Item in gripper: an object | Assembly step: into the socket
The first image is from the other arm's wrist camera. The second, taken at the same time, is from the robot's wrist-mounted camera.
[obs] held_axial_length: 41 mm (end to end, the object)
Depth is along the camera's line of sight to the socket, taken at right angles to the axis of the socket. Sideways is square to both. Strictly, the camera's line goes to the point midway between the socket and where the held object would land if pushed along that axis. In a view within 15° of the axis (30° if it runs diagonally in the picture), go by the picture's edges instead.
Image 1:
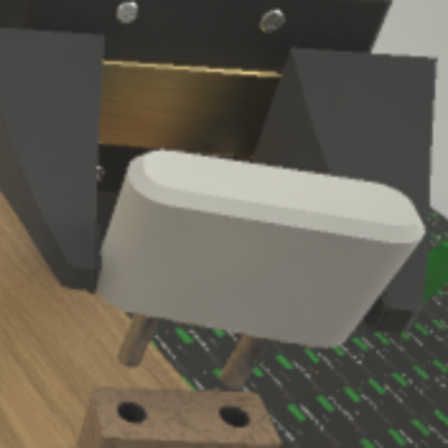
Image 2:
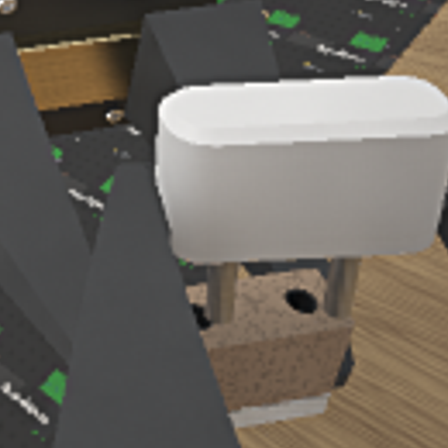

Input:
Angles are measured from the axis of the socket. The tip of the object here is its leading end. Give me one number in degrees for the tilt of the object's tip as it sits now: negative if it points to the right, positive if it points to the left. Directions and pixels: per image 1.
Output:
+5°
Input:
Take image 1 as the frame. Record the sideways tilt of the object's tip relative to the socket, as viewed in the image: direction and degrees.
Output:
Left, 5°
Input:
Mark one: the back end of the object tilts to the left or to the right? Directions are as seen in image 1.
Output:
right
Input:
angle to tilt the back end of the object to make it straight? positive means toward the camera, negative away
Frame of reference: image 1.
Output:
-3°
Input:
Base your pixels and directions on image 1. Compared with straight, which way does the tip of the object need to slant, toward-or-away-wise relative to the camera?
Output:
Toward the camera
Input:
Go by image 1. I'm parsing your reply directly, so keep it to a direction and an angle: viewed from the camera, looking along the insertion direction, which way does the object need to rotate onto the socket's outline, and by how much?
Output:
counterclockwise 10°
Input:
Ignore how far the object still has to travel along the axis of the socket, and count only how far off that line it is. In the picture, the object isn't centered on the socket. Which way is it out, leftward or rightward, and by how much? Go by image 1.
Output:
Leftward, 3 mm
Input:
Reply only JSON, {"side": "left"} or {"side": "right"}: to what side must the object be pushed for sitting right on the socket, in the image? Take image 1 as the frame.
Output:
{"side": "right"}
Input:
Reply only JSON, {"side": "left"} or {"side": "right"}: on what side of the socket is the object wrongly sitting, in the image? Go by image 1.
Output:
{"side": "left"}
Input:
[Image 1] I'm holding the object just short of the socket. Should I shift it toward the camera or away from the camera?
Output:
I should shift it toward the camera.
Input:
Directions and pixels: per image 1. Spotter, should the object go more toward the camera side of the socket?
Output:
Yes
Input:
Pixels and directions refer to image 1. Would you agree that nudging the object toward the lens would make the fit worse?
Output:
No
